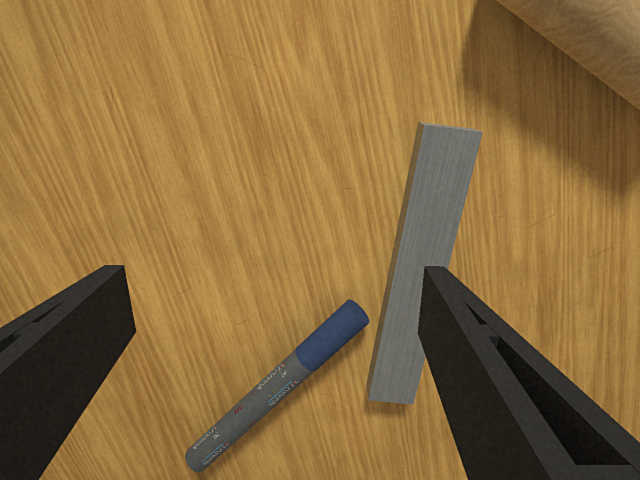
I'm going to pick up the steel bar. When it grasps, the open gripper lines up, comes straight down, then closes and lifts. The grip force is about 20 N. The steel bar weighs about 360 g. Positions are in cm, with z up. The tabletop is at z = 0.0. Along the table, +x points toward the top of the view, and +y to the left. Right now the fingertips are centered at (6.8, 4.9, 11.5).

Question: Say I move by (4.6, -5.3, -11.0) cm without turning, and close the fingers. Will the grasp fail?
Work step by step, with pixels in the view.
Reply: Open fingertips: (344, 75) and (498, 75)
Their height above the table: 0.5 cm
Way in: clear.
Between the pads: nothing. They close 1.1 cm to the side of it.
Answer: Yes

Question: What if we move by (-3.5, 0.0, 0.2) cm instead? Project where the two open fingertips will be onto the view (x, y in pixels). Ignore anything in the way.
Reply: (150, 425) and (410, 426)

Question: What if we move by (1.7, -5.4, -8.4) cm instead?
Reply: (349, 155) and (514, 156)

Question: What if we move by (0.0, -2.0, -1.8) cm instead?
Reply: (235, 265) and (483, 266)

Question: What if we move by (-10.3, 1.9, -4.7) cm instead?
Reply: (173, 460) and (329, 460)

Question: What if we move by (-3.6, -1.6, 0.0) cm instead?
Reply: (216, 422) and (472, 423)

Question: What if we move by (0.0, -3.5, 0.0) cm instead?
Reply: (288, 299) and (579, 300)

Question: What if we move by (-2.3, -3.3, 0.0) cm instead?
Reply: (281, 382) and (548, 383)
